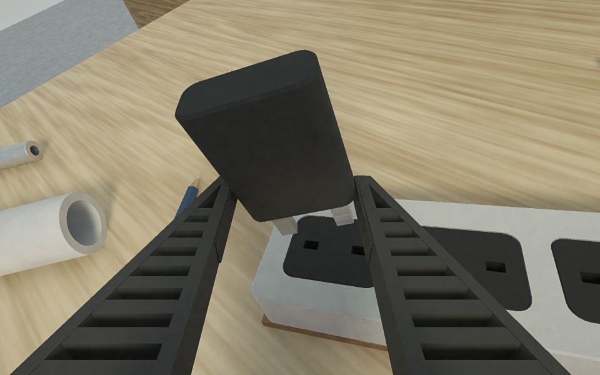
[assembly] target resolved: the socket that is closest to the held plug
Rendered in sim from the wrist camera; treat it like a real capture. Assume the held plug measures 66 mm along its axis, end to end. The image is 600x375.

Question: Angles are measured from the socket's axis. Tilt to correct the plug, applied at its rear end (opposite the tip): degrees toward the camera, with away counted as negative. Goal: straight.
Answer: -3.6°

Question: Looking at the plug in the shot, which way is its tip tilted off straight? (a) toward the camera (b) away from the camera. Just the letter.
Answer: b
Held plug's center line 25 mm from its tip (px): (296, 186)
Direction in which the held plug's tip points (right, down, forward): [0.31, 0.61, 0.73]
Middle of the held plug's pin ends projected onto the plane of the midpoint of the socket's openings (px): (325, 260)

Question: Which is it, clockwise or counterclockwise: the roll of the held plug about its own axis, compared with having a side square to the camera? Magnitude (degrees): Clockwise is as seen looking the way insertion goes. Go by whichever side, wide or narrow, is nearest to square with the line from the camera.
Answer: 21.1° clockwise
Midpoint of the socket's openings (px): (334, 247)

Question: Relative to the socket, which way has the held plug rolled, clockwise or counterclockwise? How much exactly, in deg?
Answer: 14.0° counterclockwise

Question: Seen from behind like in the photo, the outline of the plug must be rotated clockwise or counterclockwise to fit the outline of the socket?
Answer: clockwise

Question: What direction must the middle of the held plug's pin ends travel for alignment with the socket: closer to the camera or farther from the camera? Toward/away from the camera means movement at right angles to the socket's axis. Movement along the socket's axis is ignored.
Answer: Farther

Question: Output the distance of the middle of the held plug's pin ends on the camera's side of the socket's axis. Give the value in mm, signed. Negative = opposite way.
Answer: 5

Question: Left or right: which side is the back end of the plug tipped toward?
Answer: Left

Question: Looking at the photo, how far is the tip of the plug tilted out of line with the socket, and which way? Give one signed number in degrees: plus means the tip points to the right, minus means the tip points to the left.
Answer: 7.9°
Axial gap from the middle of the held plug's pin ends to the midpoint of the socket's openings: 25 mm
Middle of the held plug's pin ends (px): (317, 225)
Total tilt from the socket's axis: 8.7°
